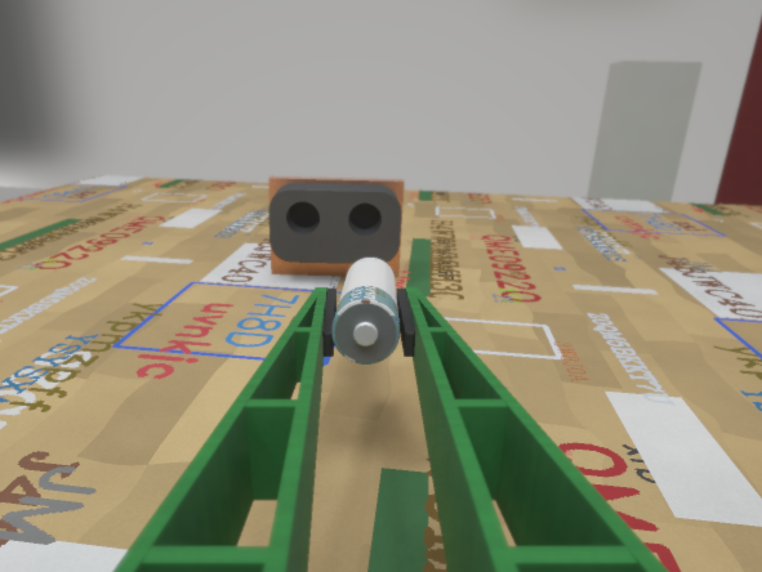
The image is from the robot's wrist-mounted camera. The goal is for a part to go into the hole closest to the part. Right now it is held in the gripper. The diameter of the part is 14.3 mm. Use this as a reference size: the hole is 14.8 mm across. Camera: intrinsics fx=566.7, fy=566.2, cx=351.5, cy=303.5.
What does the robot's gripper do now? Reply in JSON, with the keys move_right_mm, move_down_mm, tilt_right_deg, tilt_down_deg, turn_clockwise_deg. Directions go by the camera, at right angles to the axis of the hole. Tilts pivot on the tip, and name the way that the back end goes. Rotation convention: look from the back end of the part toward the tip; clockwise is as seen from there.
{"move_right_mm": 0.4, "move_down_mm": 1.7, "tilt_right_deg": 3, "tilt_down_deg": 6, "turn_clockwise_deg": 0}
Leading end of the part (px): [370, 281]
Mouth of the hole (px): [365, 219]
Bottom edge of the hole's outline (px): [364, 236]
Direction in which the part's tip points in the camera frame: [0.05, -0.25, 0.97]
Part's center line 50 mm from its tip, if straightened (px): [377, 358]
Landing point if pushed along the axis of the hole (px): [364, 215]
